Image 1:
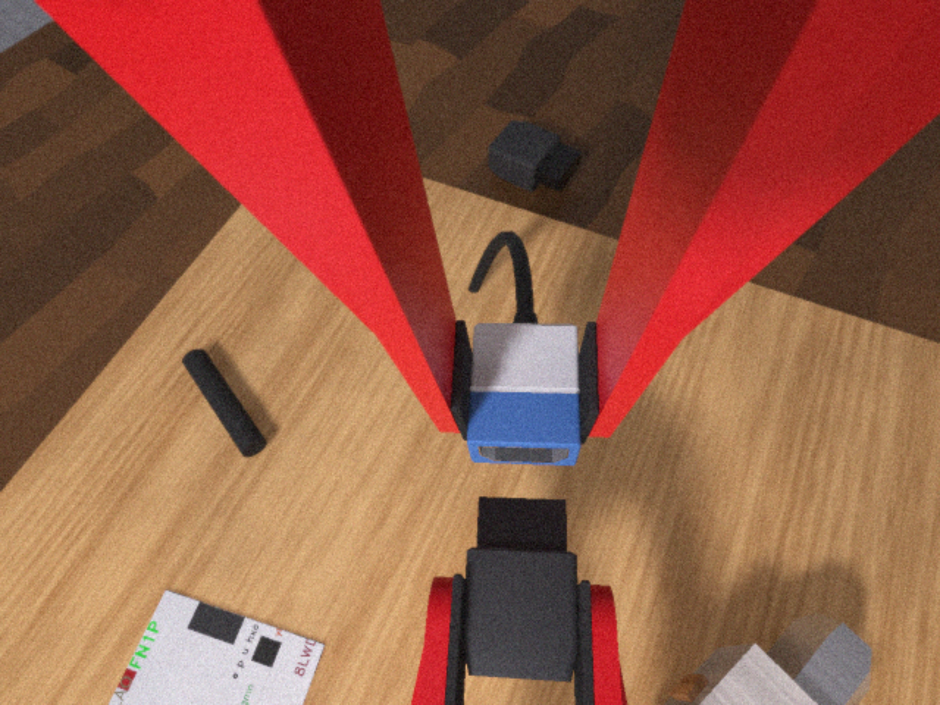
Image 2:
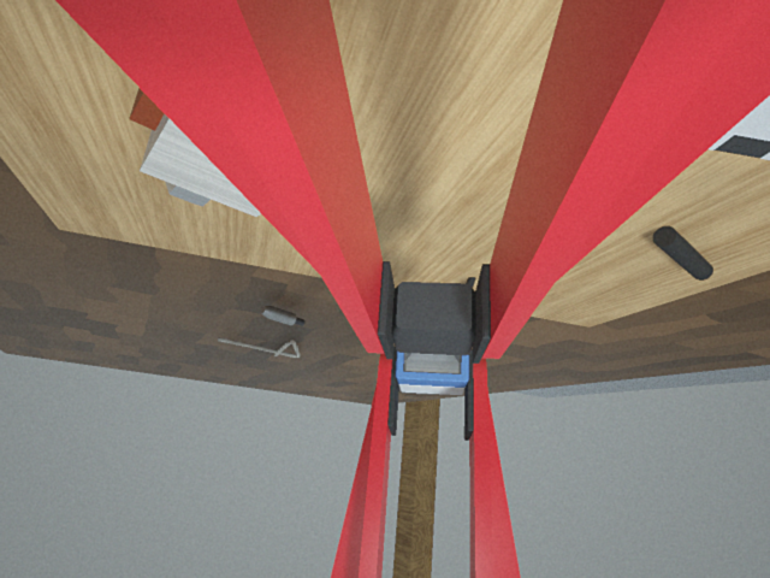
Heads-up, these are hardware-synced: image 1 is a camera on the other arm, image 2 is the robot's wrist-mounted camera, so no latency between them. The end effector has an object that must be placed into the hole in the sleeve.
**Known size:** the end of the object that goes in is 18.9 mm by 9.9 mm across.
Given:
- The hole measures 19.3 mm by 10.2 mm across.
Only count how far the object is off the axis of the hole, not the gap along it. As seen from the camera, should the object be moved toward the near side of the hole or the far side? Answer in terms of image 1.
near
